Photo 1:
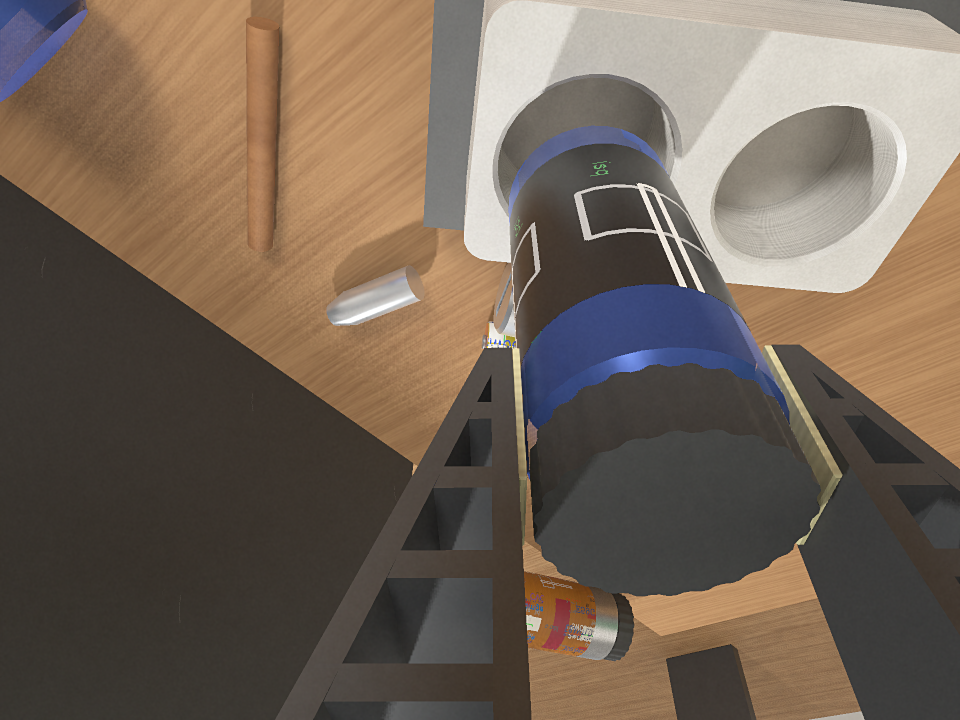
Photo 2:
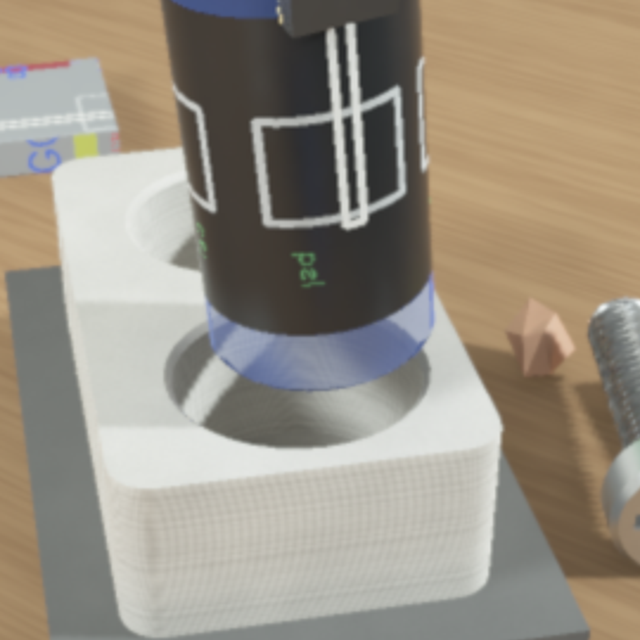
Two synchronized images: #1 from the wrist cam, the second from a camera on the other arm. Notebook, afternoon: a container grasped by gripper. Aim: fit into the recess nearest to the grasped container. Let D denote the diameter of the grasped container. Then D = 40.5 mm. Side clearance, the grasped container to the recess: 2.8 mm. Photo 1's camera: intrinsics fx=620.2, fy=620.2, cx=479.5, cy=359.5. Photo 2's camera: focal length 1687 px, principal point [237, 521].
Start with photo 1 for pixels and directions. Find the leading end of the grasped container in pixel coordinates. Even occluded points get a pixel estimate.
[586, 201]
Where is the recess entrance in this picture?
[585, 170]
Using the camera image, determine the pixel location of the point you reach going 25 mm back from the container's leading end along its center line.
[600, 251]
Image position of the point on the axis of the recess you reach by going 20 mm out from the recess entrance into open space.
[595, 212]
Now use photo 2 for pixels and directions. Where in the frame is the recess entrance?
[296, 369]
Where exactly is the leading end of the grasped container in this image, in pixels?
[322, 331]
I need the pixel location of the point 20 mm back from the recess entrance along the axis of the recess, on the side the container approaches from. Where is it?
[296, 274]
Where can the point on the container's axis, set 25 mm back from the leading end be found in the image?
[310, 210]
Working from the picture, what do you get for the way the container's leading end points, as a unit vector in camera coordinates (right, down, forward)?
[0.11, 0.76, 0.64]
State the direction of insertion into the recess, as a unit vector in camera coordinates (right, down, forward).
[0.03, 0.78, 0.63]
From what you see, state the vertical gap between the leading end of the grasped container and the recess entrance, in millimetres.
7.2
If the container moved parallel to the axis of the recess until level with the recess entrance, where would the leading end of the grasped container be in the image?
[322, 365]
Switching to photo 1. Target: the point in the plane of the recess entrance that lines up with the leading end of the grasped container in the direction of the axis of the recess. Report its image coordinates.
[583, 187]
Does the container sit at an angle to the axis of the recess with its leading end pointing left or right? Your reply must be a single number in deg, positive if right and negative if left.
-1
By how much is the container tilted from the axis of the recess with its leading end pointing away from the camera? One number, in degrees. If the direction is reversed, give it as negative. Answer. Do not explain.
5
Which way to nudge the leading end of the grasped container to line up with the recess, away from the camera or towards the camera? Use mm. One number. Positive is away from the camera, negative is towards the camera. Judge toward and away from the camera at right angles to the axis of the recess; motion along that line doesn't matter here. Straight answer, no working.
-4.7
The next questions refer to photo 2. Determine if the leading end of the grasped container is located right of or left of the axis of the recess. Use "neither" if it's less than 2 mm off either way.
right
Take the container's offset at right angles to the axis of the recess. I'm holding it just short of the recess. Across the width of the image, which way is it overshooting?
To the right.
